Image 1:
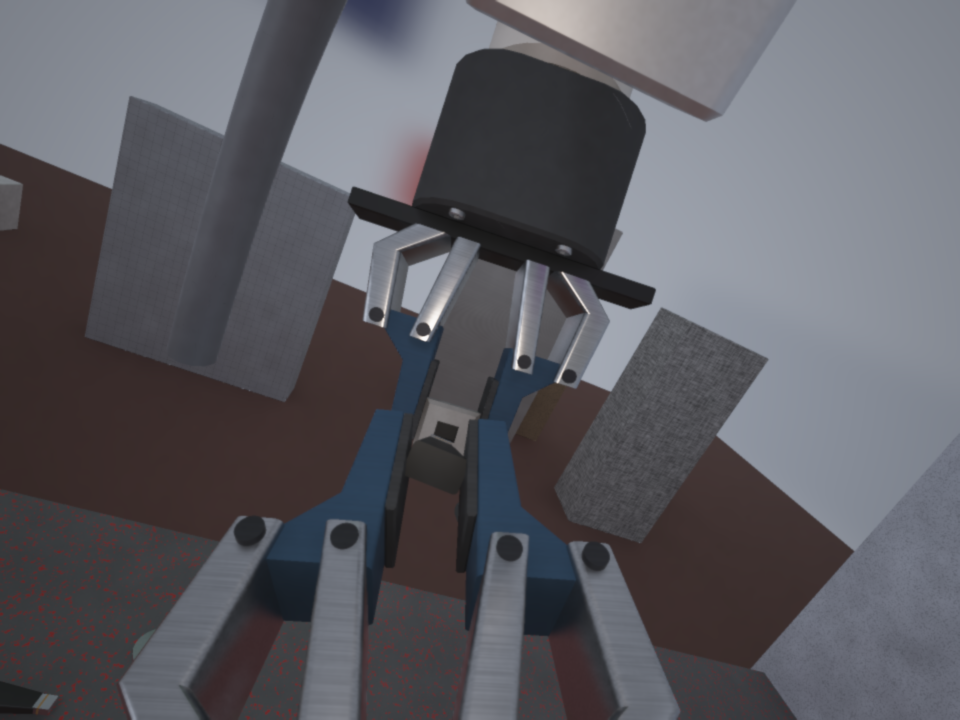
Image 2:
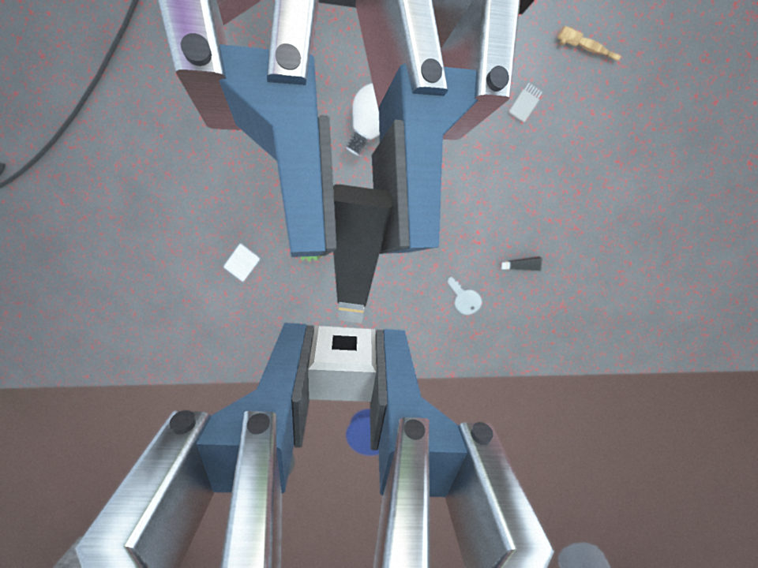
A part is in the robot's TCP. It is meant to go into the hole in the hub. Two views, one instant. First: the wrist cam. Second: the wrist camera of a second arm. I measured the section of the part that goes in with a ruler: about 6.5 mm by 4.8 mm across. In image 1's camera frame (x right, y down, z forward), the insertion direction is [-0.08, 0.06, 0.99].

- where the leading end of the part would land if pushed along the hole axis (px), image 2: (349, 333)
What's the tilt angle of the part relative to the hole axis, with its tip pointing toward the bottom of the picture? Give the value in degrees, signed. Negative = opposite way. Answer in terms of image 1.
0
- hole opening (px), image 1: (445, 431)
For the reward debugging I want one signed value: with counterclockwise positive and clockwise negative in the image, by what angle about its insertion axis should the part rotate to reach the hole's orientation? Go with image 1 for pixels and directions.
6°
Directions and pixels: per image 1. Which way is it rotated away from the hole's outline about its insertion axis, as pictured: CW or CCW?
CW
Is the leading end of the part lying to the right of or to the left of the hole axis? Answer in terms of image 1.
left
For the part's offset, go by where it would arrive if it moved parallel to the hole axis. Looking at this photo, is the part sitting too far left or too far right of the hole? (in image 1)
It's sitting too far left.
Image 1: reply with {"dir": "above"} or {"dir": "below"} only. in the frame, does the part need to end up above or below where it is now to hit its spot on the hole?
{"dir": "above"}
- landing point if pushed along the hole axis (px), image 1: (438, 442)
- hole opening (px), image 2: (344, 342)
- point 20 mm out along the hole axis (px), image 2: (348, 290)
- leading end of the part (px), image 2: (351, 316)
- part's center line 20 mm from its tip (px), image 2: (356, 258)
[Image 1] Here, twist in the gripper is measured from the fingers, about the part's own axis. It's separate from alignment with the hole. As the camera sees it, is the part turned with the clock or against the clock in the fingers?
with
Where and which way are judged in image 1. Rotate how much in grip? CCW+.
+17°
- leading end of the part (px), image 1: (438, 445)
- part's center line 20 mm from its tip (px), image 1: (437, 455)
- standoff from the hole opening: 7.1 mm
